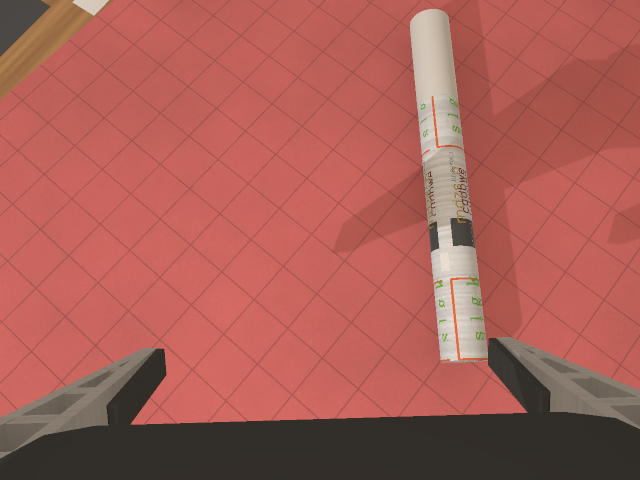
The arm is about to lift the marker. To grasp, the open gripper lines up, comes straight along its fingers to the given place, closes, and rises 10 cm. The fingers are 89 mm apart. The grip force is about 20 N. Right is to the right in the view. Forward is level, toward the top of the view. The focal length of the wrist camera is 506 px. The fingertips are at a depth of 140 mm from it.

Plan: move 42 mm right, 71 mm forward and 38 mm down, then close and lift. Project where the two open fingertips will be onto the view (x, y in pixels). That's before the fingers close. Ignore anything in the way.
(320, 178) and (550, 171)

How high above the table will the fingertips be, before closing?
7 mm

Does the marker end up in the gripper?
Yes.

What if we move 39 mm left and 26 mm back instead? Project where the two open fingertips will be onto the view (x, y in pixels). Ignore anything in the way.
(8, 464) and (346, 454)

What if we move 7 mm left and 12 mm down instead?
(155, 363) and (452, 354)

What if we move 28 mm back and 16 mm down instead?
(174, 463) and (480, 454)
